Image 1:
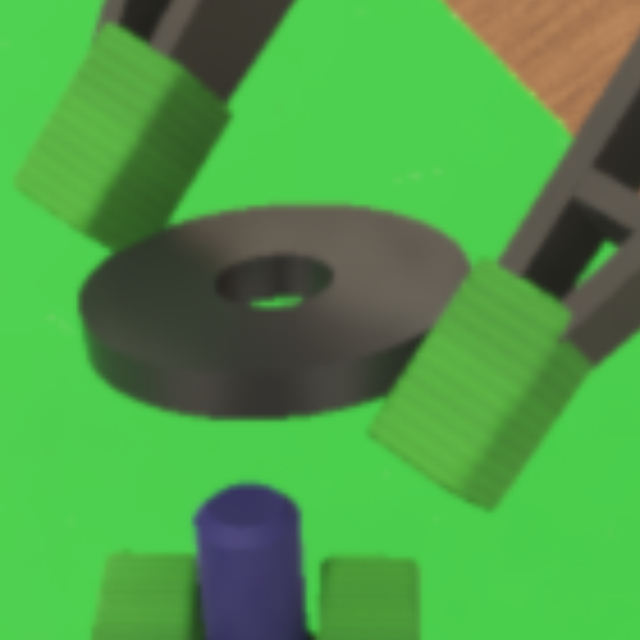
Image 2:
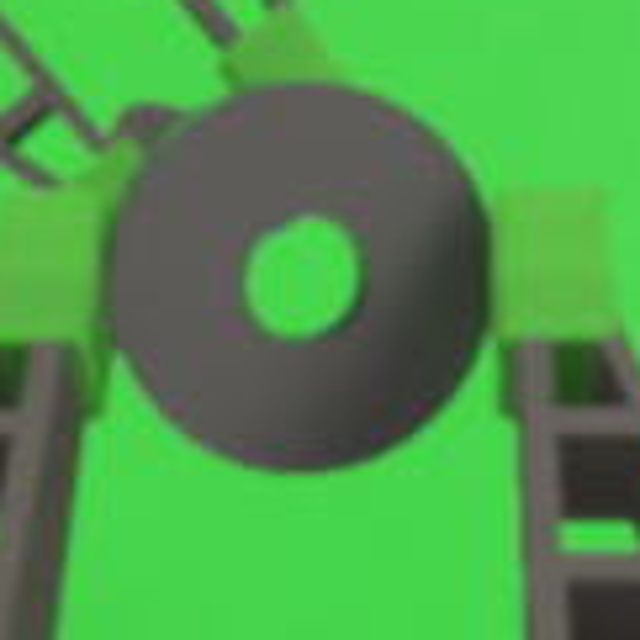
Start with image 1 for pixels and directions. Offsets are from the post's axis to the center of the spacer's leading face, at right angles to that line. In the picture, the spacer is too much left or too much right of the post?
Too much right
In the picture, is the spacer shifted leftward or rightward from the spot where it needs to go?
It's shifted rightward.
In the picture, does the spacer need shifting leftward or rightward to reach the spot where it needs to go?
It needs shifting leftward.
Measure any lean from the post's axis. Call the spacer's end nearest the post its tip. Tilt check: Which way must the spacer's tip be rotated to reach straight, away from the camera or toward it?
The tip must be rotated 2° away from the camera.
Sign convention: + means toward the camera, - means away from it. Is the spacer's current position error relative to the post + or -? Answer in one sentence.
The error is -.
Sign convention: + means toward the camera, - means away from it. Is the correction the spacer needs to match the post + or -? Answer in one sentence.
The correction is +.
